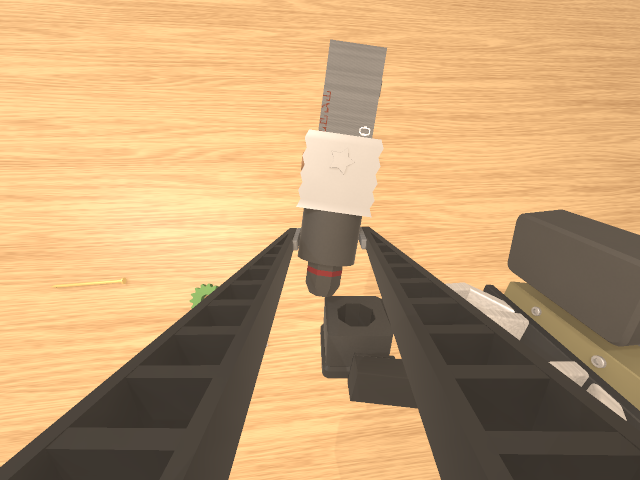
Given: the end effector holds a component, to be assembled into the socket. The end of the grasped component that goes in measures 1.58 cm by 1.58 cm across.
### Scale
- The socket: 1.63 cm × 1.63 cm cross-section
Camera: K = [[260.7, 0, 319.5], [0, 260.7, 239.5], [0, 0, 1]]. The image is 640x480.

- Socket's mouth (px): (355, 313)
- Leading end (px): (321, 292)
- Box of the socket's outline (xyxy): [337, 302, 374, 326]
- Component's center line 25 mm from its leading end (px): (328, 240)
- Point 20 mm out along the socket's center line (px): (359, 276)
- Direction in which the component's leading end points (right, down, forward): [-0.14, 0.97, 0.18]
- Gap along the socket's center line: 6.6 mm
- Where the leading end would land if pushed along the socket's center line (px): (320, 303)
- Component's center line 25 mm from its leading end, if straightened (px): (322, 243)
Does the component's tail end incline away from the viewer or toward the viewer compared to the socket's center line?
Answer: Away
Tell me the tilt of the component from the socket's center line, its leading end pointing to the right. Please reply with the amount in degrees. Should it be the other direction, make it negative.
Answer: -5
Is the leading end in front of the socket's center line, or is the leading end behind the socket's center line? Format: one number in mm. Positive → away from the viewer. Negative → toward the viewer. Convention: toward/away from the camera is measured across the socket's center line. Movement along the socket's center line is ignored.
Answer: 5.3
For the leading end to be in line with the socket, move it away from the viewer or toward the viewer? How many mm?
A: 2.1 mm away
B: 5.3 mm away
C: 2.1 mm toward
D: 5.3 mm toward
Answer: D
